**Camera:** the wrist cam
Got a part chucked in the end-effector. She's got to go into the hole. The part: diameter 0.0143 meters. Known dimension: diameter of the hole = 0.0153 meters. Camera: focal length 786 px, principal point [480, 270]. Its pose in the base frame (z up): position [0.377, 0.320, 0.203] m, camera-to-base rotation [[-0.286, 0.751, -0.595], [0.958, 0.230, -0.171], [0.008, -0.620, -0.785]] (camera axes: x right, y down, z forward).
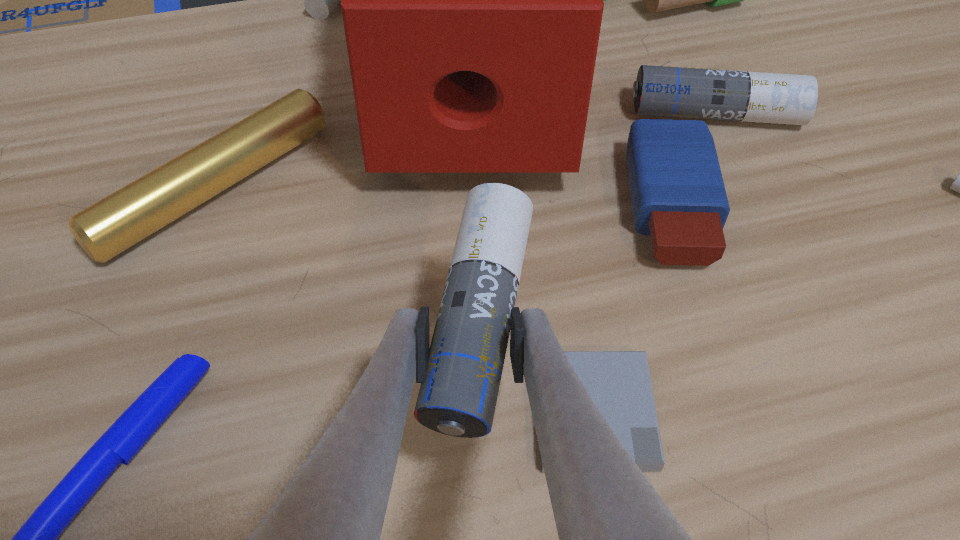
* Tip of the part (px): [500, 202]
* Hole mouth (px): [465, 100]
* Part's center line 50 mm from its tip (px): [451, 424]
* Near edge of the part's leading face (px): [499, 181]
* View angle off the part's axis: 54.4°
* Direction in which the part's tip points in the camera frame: [0.19, -0.84, 0.51]
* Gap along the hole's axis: 0.0329 m
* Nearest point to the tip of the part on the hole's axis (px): [464, 202]
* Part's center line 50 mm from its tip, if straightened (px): [506, 414]
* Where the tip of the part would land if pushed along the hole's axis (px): [497, 101]

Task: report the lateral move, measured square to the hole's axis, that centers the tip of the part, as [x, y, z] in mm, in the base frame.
[2.2, -7.2, 0.1]

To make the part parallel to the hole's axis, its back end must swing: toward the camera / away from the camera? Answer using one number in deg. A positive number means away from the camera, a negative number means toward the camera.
-7.1

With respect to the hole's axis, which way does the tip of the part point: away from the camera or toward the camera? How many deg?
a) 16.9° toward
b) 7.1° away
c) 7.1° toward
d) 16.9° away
c

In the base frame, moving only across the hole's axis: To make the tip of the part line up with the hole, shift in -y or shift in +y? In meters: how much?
-y, 0.0072 m

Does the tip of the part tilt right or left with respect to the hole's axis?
Right

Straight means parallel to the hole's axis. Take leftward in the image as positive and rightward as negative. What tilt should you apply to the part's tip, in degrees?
11.2°
